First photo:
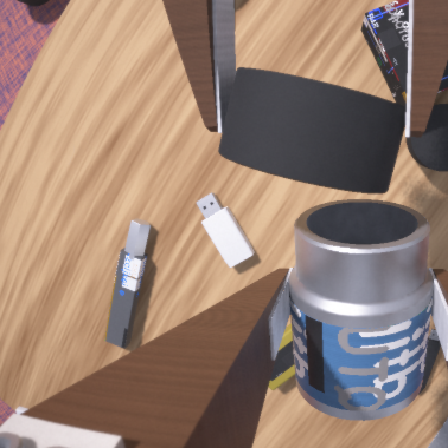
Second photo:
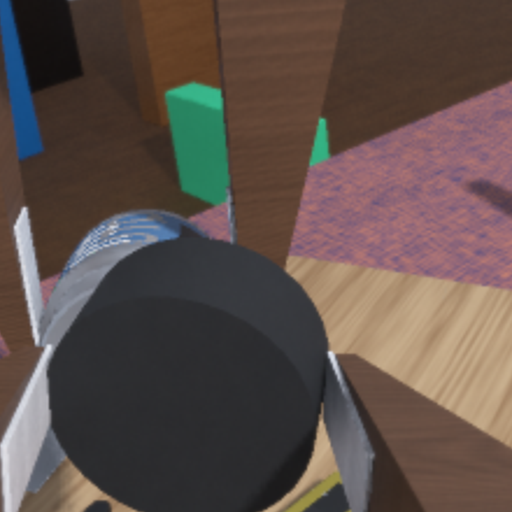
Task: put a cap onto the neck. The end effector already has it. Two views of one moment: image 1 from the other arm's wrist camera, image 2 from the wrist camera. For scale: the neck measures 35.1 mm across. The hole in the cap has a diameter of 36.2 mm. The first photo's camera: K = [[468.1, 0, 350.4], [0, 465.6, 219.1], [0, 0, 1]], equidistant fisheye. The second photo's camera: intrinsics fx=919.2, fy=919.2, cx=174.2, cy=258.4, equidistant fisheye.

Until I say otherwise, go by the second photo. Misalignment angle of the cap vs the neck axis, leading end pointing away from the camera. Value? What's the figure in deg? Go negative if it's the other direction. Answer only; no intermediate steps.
-13
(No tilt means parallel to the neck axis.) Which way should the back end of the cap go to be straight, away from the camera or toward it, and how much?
Toward the camera, 13 degrees.
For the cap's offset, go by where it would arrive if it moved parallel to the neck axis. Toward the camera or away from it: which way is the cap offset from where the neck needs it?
Toward
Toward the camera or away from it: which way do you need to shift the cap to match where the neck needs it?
Away
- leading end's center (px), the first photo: (303, 170)
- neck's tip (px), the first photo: (362, 220)
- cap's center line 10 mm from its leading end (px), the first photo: (313, 127)
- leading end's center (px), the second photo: (205, 350)
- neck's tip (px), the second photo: (133, 375)
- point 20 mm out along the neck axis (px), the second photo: (125, 422)
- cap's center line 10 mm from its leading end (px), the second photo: (190, 384)
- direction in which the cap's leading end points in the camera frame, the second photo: [0.24, -0.43, 0.87]
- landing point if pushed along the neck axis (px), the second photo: (204, 317)
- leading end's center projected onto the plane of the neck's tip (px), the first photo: (305, 235)
